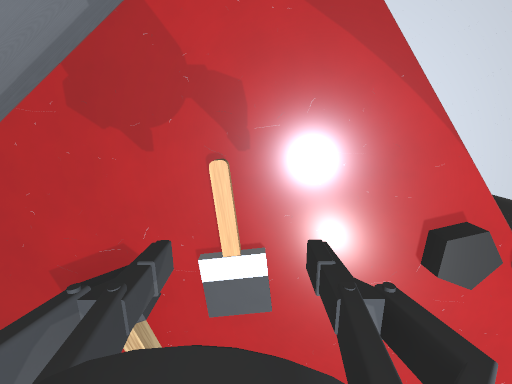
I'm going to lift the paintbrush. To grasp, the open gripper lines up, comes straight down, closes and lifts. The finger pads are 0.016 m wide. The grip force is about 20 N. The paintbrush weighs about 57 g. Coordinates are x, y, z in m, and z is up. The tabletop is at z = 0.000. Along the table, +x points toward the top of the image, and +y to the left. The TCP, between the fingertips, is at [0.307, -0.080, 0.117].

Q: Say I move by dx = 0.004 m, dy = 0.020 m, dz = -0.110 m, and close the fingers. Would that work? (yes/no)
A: yes

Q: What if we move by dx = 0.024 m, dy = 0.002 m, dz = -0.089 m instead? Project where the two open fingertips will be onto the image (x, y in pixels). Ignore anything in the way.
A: [200, 181] and [285, 181]

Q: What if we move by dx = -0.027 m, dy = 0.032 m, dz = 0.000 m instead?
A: [121, 297] and [249, 296]

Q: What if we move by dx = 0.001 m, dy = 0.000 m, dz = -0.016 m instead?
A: [181, 240] and [301, 240]

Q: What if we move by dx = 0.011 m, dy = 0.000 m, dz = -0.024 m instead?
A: [183, 221] and [299, 221]

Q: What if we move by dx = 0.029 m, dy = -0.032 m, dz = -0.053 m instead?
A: [235, 184] and [337, 184]

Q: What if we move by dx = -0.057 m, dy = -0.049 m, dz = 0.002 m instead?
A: [259, 341] and [382, 341]

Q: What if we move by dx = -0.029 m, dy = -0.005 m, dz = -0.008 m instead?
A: [188, 291] and [309, 291]

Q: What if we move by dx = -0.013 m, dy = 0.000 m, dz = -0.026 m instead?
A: [186, 254] and [297, 253]
